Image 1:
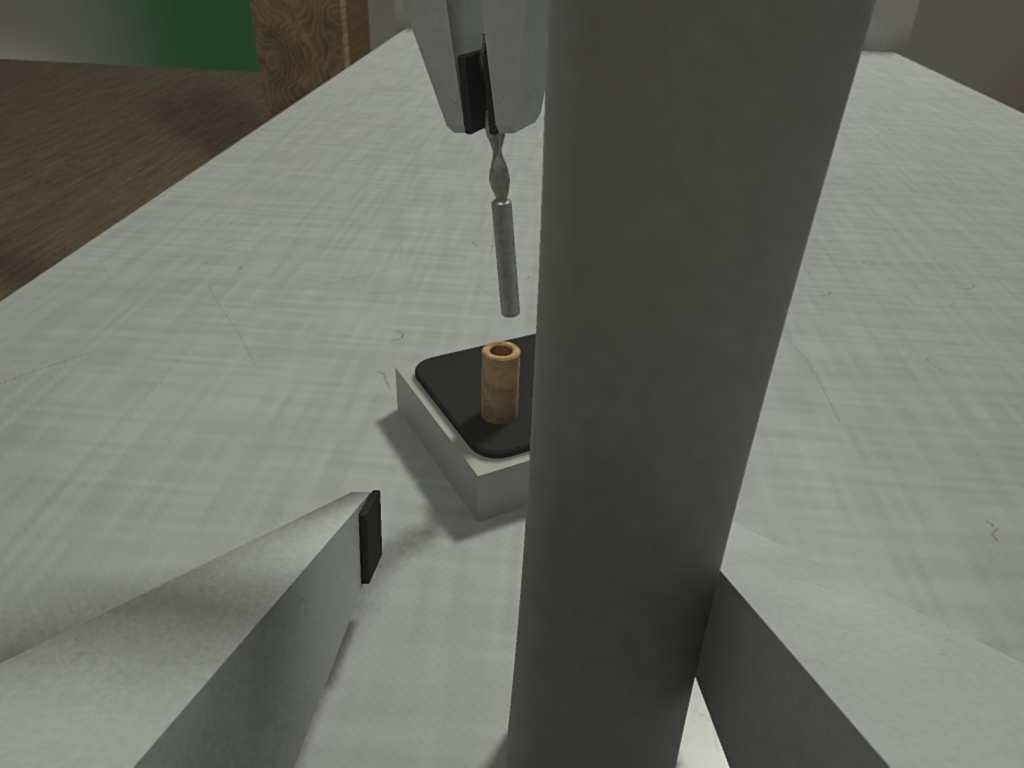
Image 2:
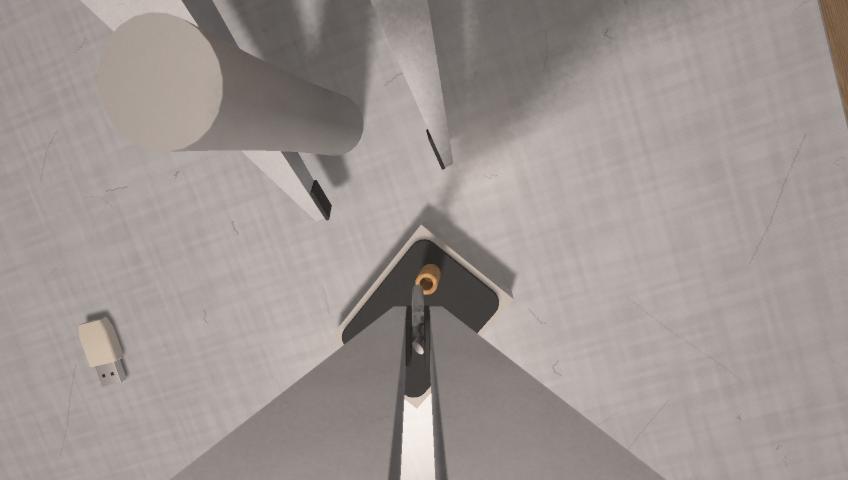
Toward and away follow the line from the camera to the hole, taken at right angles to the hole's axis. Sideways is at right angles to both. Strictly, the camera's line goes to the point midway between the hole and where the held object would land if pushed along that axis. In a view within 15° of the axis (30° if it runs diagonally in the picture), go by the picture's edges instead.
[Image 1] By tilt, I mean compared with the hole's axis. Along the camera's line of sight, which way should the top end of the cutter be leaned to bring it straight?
Toward the camera
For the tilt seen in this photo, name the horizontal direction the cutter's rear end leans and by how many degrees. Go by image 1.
Left, 6°
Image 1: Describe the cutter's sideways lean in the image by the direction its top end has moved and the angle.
Left, 6°
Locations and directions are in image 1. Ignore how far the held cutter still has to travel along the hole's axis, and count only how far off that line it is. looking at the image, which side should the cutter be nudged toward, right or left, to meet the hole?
left
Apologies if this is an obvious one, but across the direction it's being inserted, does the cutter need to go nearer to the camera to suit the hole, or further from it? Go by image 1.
further
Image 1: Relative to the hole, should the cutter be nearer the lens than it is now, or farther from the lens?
Farther
